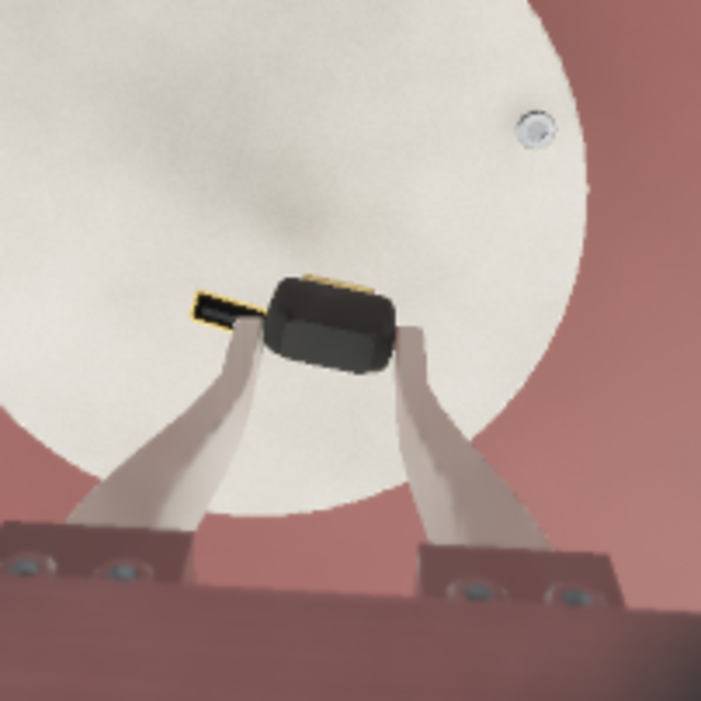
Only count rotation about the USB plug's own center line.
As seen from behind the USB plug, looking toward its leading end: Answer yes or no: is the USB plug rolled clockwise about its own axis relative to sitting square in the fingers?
yes
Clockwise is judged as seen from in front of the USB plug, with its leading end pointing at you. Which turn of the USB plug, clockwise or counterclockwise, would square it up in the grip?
clockwise
